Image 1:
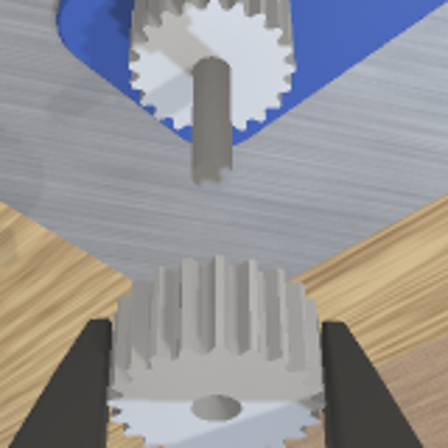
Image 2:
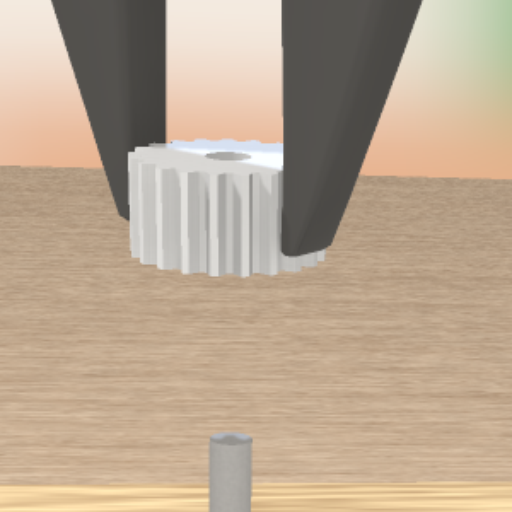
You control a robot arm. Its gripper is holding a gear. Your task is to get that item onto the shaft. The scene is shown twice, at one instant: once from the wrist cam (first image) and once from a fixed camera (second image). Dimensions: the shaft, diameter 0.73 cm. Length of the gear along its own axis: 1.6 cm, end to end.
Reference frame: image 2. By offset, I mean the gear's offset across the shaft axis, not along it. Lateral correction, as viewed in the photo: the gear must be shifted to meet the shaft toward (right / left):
Right
